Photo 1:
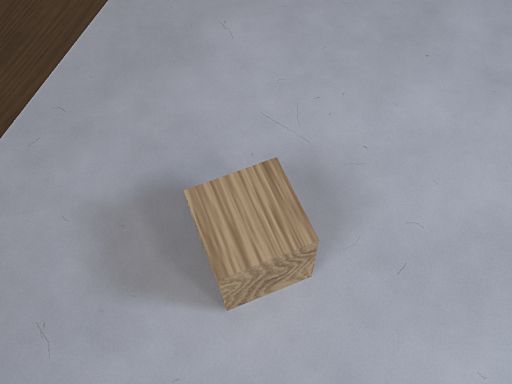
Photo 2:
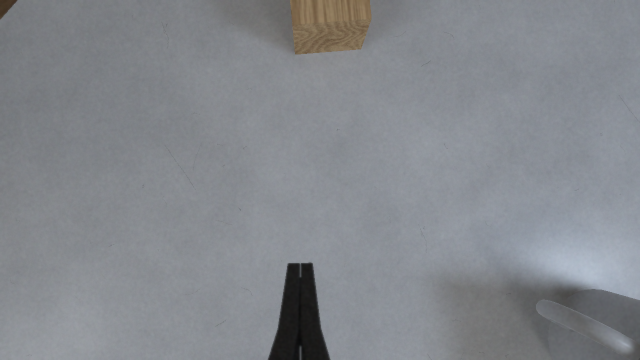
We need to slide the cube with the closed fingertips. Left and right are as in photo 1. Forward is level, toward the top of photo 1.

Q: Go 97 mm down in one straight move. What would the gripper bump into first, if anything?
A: Nothing
